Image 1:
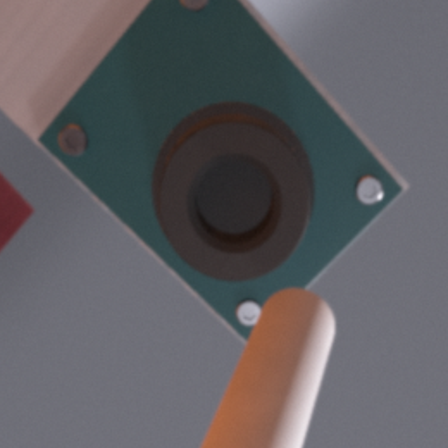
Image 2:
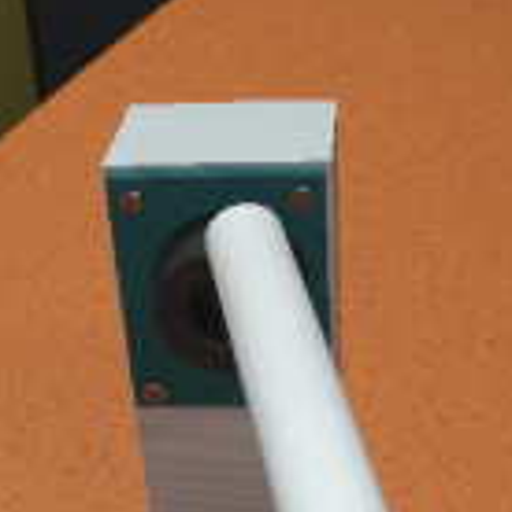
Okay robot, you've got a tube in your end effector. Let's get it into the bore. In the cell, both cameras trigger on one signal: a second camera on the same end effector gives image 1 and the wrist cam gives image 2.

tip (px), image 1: (296, 325)
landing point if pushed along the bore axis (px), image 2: (249, 215)
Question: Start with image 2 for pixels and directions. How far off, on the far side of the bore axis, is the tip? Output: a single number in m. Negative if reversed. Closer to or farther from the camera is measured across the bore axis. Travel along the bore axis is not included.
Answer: -0.025
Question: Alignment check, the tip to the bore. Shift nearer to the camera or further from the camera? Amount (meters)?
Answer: further, 0.025 m
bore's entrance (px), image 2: (224, 314)
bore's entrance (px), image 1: (234, 204)
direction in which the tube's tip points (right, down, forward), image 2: [-0.17, -0.63, 0.76]
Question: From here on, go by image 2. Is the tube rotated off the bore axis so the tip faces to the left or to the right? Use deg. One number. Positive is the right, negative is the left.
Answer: -15
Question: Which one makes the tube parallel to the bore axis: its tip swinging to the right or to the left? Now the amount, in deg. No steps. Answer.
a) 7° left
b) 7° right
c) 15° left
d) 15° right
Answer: d
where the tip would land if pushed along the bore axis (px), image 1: (293, 311)
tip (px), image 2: (244, 238)
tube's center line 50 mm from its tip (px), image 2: (293, 391)
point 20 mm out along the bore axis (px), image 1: (236, 224)
